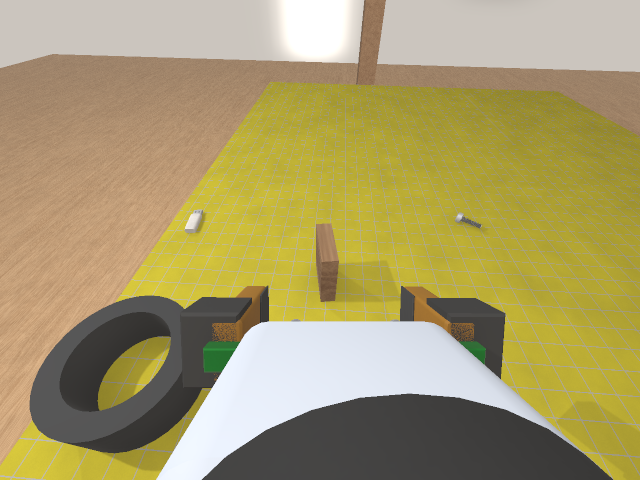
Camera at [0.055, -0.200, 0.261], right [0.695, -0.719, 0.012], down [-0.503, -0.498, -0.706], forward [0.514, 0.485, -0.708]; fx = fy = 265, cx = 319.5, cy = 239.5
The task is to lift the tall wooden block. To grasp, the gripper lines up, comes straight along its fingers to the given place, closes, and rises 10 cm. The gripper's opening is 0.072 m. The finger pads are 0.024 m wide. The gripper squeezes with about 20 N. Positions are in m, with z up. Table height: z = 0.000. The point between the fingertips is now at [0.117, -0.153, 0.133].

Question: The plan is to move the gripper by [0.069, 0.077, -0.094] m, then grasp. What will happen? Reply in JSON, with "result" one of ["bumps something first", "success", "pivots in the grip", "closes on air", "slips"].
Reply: {"result": "success"}
